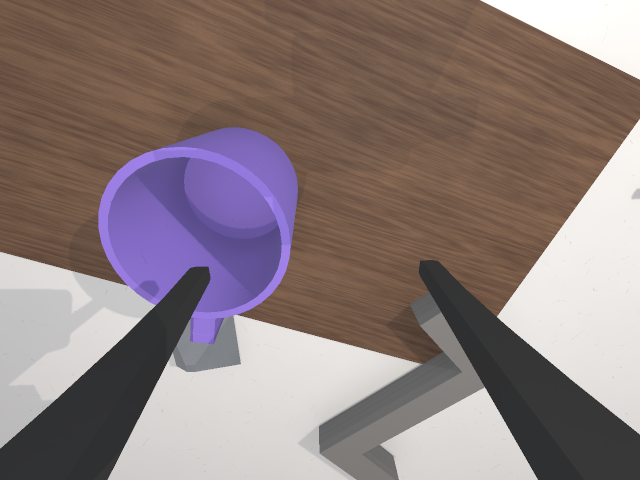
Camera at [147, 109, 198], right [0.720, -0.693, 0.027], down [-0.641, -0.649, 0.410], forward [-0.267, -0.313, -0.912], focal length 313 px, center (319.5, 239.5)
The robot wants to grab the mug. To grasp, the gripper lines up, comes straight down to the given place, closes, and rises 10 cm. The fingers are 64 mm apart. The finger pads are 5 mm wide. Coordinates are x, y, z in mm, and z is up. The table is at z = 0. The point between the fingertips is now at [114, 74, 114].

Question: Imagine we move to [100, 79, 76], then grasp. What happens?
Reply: It's held firmly, and lifts cleanly.

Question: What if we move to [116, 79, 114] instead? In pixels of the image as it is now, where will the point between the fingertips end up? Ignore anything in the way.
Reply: [307, 256]

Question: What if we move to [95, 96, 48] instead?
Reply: [255, 199]
